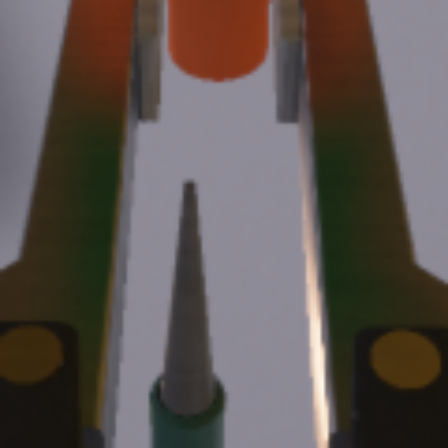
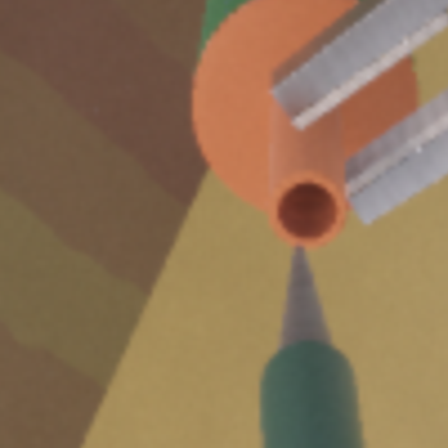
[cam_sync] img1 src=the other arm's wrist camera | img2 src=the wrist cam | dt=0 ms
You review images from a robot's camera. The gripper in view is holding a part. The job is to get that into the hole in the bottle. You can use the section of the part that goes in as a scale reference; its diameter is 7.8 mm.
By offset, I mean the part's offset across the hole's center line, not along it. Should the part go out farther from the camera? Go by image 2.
Yes
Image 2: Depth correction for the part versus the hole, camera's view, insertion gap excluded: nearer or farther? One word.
farther
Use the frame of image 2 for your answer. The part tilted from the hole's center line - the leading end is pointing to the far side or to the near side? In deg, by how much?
far side, 2°
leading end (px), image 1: [189, 185]
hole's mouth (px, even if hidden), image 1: [218, 49]
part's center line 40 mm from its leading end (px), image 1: [187, 386]
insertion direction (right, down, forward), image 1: [-0.01, -0.79, -0.61]
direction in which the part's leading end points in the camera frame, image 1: [0.01, -0.82, -0.58]
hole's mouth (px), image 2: [307, 211]
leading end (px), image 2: [299, 249]
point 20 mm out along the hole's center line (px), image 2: [308, 266]
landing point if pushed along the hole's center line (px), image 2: [298, 189]
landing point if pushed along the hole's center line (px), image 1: [188, 54]
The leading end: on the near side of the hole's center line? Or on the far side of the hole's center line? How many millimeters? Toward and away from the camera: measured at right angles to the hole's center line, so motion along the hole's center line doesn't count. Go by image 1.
near side, 0.8 mm
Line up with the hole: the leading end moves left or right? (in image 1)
right
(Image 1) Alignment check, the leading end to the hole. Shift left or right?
right
